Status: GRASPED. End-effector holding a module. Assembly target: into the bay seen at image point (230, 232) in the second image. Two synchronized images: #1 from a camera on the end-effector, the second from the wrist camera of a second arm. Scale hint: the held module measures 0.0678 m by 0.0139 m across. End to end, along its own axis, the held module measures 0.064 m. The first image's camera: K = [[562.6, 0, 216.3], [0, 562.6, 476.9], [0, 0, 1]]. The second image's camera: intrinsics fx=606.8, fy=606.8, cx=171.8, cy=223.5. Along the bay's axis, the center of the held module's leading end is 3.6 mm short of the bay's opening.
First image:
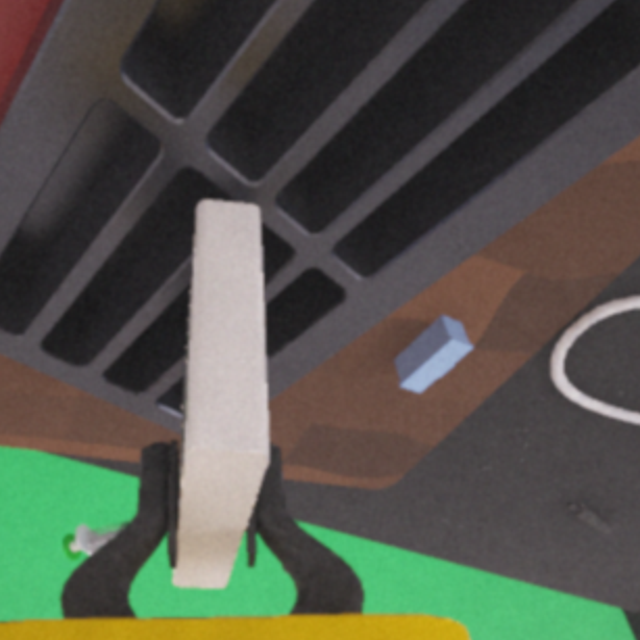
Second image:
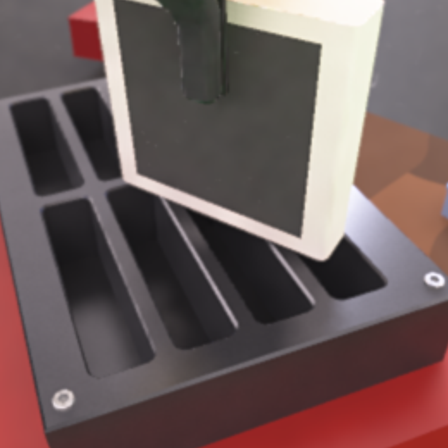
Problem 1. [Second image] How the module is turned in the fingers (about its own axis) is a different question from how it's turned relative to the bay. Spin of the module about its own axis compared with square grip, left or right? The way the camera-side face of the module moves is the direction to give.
Left

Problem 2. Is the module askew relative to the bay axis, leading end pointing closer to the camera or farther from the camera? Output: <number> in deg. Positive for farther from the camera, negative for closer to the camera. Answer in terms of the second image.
4.3

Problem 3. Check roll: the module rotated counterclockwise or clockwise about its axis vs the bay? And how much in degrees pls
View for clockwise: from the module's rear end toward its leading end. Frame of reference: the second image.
35.5° counterclockwise

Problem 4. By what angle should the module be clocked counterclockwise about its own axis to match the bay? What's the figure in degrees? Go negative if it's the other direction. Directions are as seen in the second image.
-35.5

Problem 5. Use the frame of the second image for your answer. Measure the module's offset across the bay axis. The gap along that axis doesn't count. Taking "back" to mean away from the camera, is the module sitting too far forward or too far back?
too far back

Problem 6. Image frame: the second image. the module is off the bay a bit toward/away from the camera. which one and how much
away, 9 mm

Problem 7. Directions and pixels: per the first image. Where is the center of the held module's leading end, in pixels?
(215, 317)

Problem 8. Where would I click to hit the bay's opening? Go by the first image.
(188, 322)

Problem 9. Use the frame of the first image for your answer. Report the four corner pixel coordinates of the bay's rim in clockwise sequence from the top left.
(255, 219), (298, 254), (140, 397), (99, 377)

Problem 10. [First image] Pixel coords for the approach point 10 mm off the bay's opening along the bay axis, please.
(189, 348)

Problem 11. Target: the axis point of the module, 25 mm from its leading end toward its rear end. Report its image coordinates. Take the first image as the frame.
(213, 390)

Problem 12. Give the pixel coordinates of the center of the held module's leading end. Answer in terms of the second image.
(226, 203)

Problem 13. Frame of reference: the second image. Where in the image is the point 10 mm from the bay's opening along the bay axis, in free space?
(231, 203)

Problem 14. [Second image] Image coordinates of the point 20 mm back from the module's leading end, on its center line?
(225, 147)

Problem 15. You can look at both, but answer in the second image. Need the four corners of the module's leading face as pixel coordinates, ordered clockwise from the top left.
(120, 179), (147, 156), (346, 230), (324, 262)

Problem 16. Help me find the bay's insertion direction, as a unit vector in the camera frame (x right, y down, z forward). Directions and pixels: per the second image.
[0.06, 0.78, 0.63]

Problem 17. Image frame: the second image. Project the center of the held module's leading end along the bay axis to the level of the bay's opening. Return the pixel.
(226, 213)

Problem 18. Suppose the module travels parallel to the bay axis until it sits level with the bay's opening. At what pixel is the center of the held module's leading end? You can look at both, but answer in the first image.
(214, 307)
